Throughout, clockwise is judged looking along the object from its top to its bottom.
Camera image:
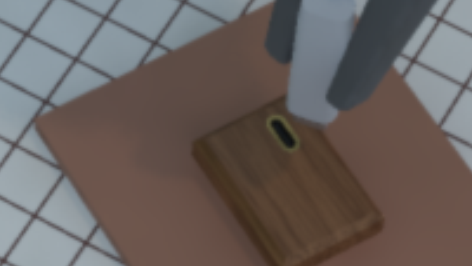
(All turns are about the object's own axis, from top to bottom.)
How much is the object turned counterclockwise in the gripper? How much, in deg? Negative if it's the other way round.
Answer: 24
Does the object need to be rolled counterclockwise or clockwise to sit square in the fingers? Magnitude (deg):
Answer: clockwise, 24 degrees
